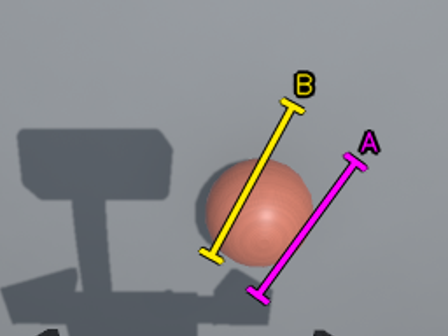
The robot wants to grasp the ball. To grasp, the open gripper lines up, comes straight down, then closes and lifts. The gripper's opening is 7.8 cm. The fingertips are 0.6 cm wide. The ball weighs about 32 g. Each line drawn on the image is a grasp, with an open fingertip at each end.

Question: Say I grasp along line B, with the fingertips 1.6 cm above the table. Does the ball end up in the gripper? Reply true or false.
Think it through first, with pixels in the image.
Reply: Open fingertips: [211, 255] and [292, 106]
Way in: clear.
The fingers overlap it by 3.0 cm from their tips.
Width at the pads: 4.5 cm
Once gripped, the pads press on it about 10° from head-on.
Weight: about 32 g
Center of mass: [258, 213], 0.8 cm horizontally from the middle of where it's gripped
The pads can hold that.
Answer: true
